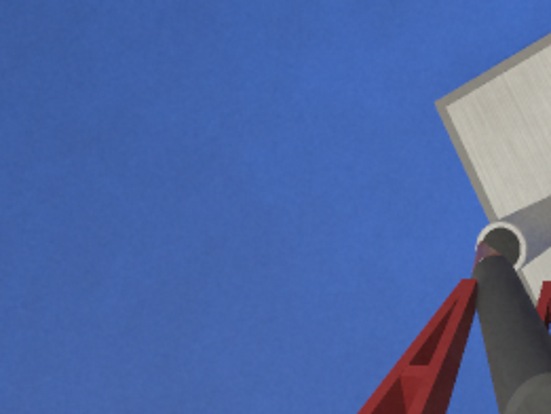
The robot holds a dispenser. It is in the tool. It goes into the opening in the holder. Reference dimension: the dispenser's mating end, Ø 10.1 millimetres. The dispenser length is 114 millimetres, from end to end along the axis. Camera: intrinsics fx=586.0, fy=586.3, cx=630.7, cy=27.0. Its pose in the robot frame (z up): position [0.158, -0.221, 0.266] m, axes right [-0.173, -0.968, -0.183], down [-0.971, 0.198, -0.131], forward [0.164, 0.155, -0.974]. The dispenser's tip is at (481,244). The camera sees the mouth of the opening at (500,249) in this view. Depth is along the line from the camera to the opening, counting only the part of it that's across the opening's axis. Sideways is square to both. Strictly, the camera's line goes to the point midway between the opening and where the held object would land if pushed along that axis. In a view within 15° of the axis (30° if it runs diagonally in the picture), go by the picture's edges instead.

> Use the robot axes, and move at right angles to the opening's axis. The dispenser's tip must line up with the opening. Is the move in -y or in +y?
-y

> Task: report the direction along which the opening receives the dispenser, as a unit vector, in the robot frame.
[0.00, 0.00, -1.00]

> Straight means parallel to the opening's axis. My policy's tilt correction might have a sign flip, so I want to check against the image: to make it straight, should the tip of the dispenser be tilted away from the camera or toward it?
The tip should be tilted toward the camera.

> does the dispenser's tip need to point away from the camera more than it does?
no

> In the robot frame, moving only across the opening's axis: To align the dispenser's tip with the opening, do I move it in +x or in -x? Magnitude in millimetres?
3.3 mm -x

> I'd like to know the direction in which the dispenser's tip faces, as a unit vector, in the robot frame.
[0.06, 0.48, -0.88]

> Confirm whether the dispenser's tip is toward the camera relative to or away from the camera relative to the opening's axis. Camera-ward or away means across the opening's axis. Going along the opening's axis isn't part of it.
Away
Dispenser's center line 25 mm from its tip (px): (487,262)
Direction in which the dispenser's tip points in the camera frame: [-0.31, 0.16, 0.94]
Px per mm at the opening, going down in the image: 3.3
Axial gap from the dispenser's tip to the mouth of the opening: 6.3 mm
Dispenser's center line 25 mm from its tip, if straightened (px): (440,266)
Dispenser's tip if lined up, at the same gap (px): (492,254)
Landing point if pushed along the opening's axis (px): (489,239)
